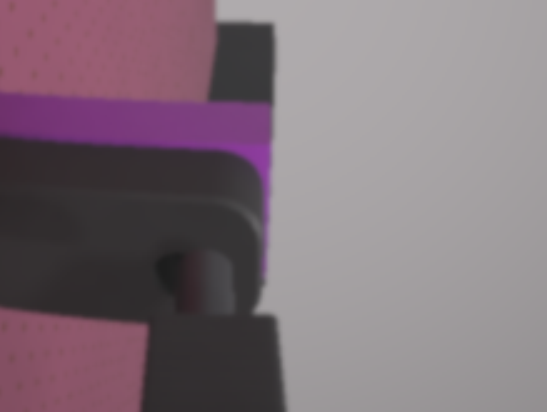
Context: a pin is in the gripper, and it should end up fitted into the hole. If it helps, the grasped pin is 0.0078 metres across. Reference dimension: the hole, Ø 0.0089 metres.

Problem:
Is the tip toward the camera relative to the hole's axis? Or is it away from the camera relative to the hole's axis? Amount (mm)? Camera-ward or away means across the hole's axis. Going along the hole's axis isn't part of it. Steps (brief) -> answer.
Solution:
Tip at (204, 269), hole at (179, 275)
Gap along the axis ≈ 8.4 mm
Pushed straight in, it lands at (208, 239)
Its miss has a component of 40.1 px toward the camera
Scale that way ≈ 5.21 px/mm
Offset = 40.1 / 5.21 = 7.7 mm
So: 7.7 mm toward
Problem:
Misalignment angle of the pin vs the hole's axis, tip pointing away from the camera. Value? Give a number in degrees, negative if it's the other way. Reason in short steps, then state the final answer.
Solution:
If it were straight, the pin would be seen about 35° from end-on
It's seen about 43° from end-on
Its back end leans 43 - 35 = 8° away from the camera, so its tip points toward the camera
So: -8
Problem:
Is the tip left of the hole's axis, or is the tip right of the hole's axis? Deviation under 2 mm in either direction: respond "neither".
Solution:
right
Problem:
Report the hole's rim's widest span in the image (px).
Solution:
57
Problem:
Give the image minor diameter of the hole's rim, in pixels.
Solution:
44
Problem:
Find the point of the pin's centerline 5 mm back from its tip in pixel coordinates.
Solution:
(204, 293)
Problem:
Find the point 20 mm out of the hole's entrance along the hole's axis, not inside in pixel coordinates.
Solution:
(163, 356)
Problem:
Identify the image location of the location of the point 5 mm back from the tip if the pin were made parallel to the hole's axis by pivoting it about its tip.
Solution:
(201, 289)
